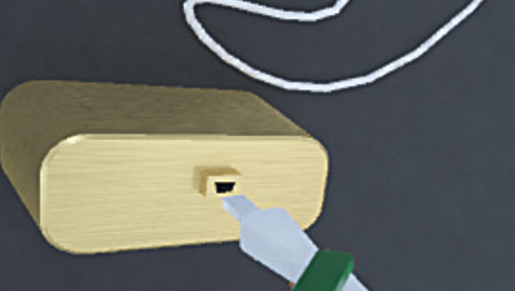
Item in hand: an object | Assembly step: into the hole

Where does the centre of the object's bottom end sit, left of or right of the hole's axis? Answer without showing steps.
left
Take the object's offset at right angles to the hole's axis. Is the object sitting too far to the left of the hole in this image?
Yes
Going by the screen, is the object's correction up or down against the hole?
The correction is down on the screen.
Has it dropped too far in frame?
No
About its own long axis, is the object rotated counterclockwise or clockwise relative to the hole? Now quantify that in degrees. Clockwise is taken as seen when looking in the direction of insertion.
Can't tell exactly from this view: probably between 3° clockwise and 26° counterclockwise. I'd look again from closer, or from another side.
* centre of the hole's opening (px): [224, 187]
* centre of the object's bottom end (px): [231, 201]
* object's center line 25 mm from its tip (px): [292, 254]
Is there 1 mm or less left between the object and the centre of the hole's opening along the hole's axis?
no
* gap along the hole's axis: 33.5 mm
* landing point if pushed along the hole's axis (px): [172, 142]
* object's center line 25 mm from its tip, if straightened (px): [287, 255]
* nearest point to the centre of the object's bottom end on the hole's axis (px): [285, 246]
